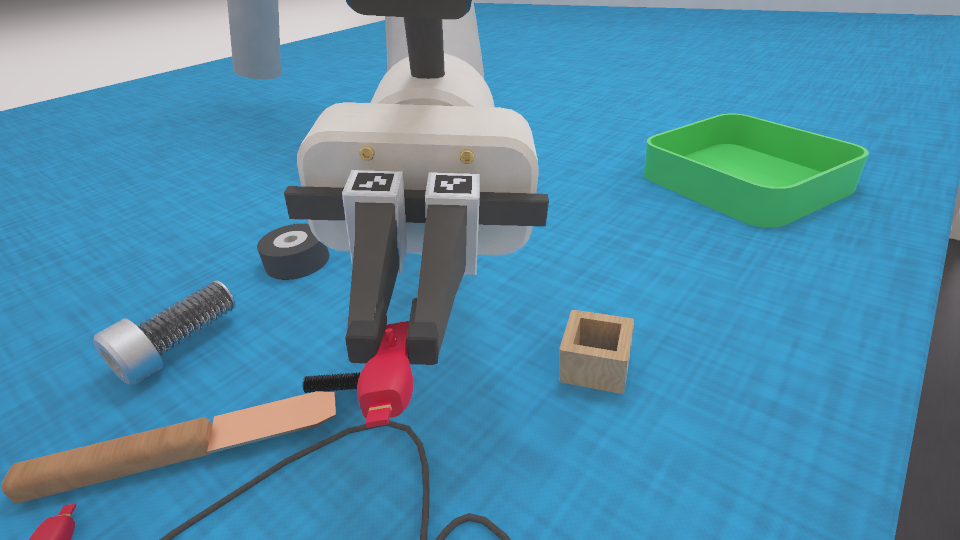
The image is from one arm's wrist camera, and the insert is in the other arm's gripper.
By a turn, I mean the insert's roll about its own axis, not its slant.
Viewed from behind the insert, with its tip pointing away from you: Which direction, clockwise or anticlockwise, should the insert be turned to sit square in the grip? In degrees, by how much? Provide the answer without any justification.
Anticlockwise, 11°

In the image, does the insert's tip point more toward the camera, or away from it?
Toward

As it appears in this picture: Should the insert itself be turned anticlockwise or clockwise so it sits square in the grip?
Clockwise

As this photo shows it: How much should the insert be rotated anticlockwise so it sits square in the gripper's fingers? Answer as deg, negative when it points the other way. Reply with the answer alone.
-11
